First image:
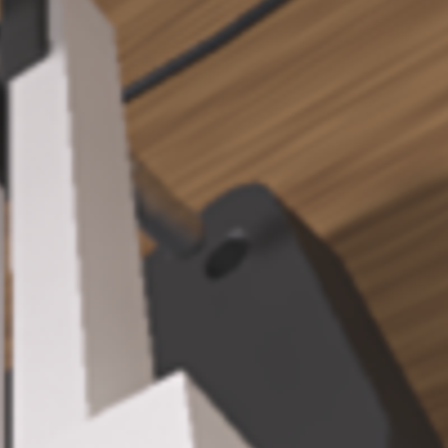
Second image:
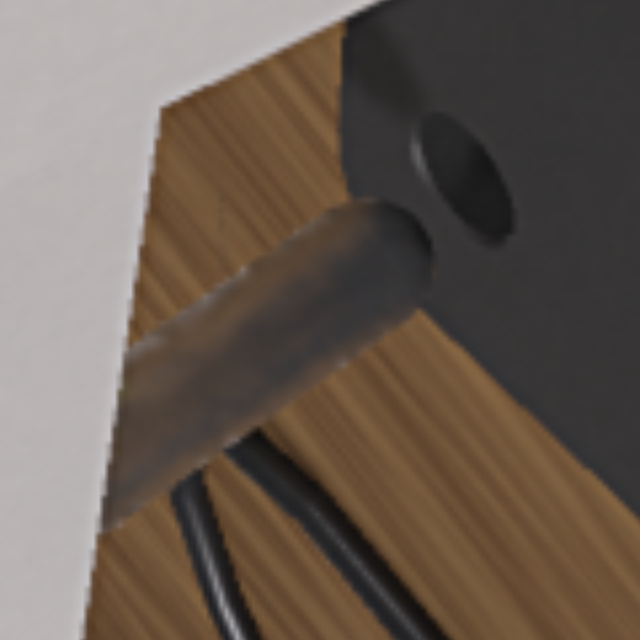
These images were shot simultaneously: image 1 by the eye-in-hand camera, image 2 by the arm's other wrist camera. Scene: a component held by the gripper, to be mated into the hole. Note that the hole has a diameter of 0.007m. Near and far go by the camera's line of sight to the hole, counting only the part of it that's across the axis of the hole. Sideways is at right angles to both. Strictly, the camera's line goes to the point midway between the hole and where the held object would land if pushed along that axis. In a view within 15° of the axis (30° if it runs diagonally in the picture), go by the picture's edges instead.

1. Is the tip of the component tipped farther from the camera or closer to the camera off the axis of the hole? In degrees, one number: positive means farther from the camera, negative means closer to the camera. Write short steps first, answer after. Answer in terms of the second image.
If it were straight, the component would be seen about 65° from end-on
It's seen about 67° from end-on
Its tail end leans 67 - 65 = 2° farther from the camera, so its tip points closer to the camera
Answer: -2

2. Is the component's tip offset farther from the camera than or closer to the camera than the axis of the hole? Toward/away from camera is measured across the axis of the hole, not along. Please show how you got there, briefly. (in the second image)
The second image: tip at [417, 230], hole at [461, 179]
The first image: tip at [197, 249], hole at [226, 255]
Let g be the gap along the axis, d the offset away from the second image's camera, and s the offset downward in the second image
s ≈ 0.9 mm
In the second image it looks 3.0 mm out along the axis: 0.9 g + 0.44 d = 3.0
In the first image it looks 2.0 mm across the axis (down is positive): -0.67 d + 0.74 s = 2.0
Solving: g = 4.3 mm, d = -2.0 mm
Answer: closer
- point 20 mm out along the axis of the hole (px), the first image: [125, 161]
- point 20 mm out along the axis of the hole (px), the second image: [134, 397]
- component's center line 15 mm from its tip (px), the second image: [168, 404]
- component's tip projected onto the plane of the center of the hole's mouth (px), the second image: [487, 184]
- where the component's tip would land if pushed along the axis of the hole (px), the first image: [218, 269]

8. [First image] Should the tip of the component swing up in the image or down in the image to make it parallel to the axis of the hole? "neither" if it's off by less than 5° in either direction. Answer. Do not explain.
neither
